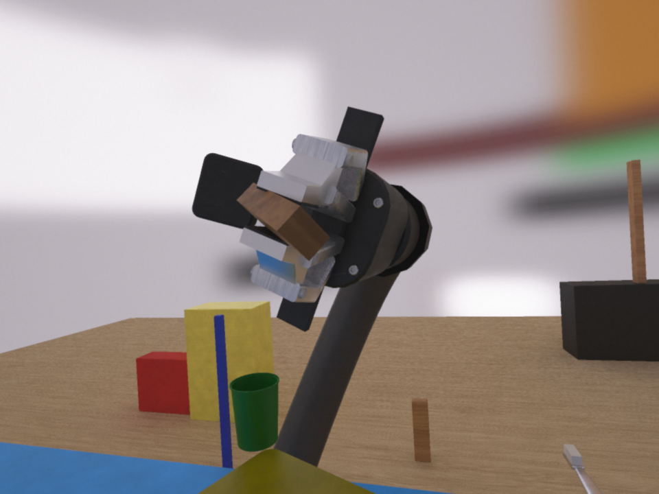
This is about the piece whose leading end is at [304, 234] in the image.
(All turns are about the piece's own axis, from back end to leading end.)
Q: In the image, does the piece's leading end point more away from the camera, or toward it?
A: toward
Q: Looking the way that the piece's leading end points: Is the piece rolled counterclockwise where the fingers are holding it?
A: yes
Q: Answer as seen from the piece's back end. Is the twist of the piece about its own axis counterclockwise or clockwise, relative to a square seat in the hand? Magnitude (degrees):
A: 27° counterclockwise
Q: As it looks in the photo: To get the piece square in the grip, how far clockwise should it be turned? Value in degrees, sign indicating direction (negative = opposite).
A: -27
